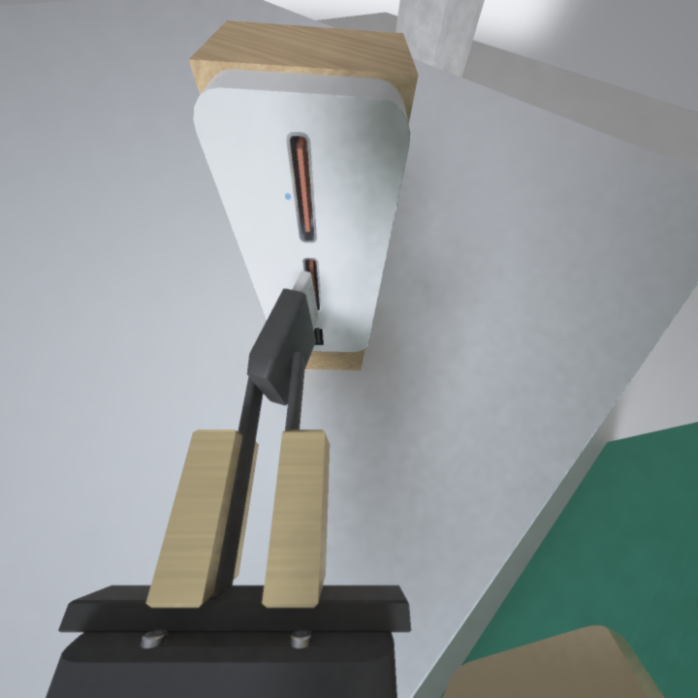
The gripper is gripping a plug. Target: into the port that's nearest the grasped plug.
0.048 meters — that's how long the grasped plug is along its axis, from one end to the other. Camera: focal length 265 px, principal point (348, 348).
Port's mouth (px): (313, 287)
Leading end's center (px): (310, 297)
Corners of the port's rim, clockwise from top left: (304, 259), (316, 259), (320, 310), (310, 310)
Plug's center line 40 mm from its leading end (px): (277, 373)
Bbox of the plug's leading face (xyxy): [300, 269, 319, 319]
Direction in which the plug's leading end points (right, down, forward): [0.27, -0.85, 0.46]
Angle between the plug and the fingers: 16°
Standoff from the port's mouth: 4.5 mm
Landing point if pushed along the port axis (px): (311, 290)
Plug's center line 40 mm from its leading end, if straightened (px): (302, 376)

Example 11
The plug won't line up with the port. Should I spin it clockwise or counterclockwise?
Spin it 2° clockwise.

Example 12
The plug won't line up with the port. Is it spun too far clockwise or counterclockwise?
It's spun 2° too far counterclockwise.

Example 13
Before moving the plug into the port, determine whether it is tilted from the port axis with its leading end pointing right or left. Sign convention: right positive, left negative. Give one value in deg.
+15

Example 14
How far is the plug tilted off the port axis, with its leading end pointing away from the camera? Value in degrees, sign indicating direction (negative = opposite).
-4

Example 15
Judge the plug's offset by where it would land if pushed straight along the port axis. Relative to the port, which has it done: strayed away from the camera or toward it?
away

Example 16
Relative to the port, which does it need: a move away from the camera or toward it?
toward
